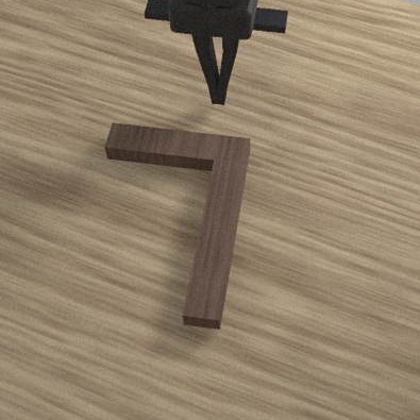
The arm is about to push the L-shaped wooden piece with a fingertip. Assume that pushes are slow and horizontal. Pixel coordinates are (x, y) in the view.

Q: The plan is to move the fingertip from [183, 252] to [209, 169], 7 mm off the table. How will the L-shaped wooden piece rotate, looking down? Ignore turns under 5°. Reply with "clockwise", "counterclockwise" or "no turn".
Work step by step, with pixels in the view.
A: In the view, it goes mostly up.
The center of mass is at [198, 195].
The push's line passes through the center of mass.
Pushing up, through the center of mass, slides it with almost no turn.
Answer: no turn
